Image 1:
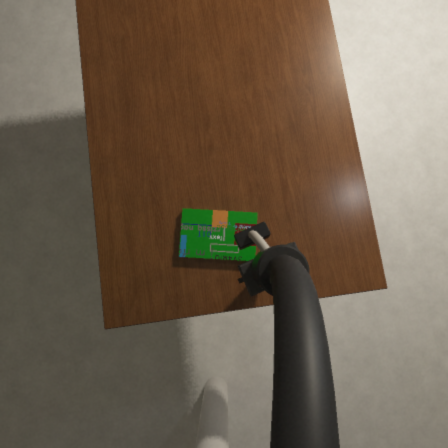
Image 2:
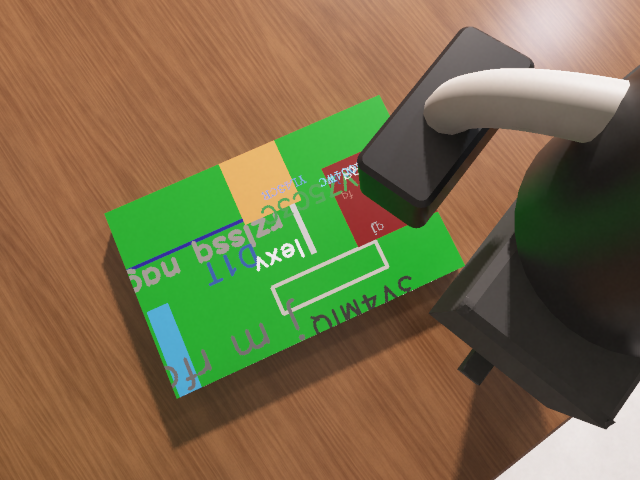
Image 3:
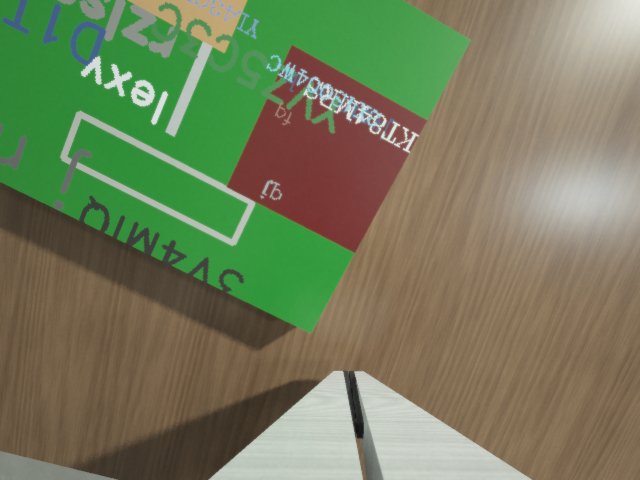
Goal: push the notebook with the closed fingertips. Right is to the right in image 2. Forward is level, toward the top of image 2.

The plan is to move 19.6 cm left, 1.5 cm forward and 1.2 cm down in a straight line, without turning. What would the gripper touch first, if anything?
The notebook
